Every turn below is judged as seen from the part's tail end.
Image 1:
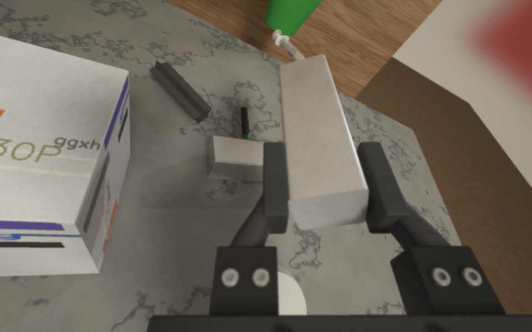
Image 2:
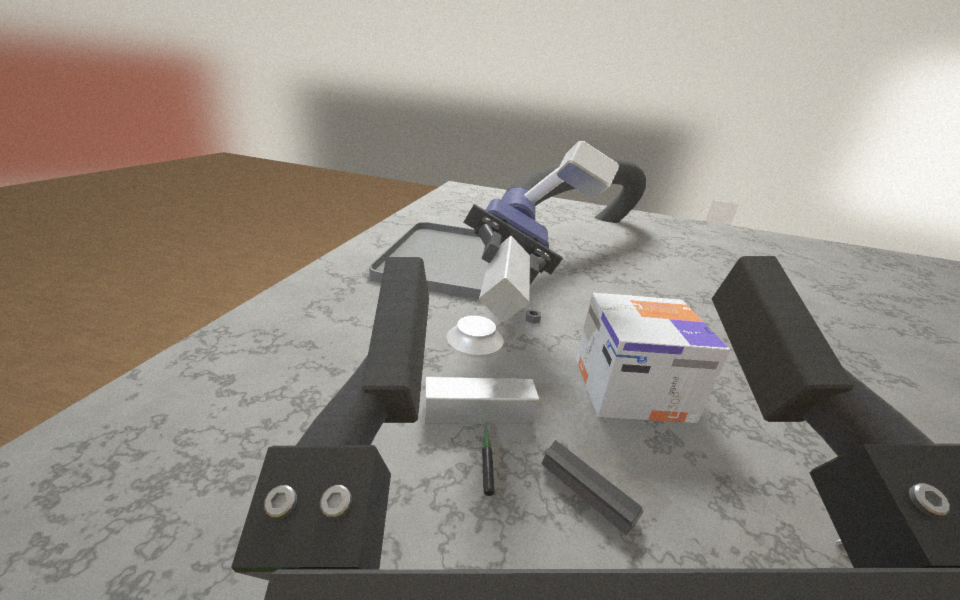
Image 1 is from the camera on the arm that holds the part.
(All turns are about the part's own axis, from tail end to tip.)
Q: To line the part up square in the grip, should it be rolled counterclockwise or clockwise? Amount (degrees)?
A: clockwise, 16°
